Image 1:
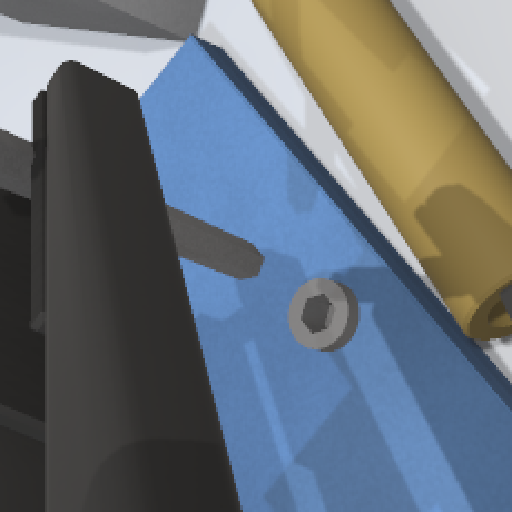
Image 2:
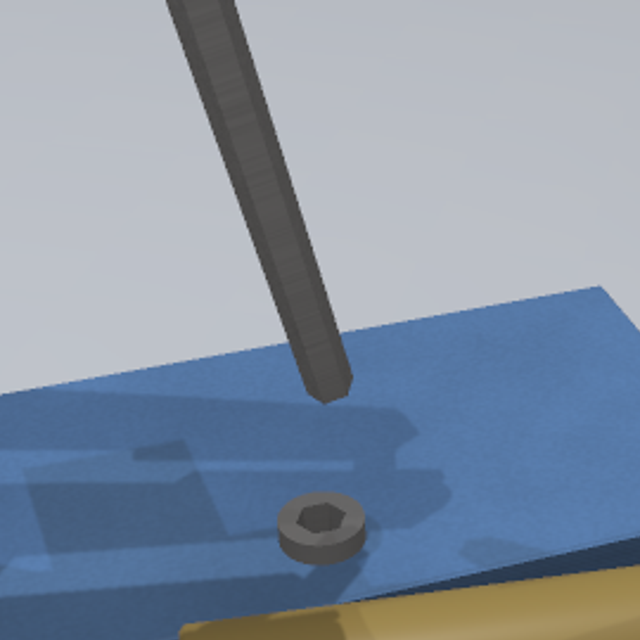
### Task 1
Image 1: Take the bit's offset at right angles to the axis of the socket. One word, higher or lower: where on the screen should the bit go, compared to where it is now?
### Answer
lower

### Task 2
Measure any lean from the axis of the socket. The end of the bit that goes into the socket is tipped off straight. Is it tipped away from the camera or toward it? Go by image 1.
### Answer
away

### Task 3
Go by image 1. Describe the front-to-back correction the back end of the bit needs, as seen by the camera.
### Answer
Leaning away from the camera

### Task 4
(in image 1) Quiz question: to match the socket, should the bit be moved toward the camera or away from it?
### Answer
Away from it

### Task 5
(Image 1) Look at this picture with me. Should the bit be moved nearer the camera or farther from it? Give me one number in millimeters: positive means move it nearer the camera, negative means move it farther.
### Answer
-1.0 mm

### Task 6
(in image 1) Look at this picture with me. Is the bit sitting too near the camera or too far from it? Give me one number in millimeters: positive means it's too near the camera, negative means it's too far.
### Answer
+1.0 mm
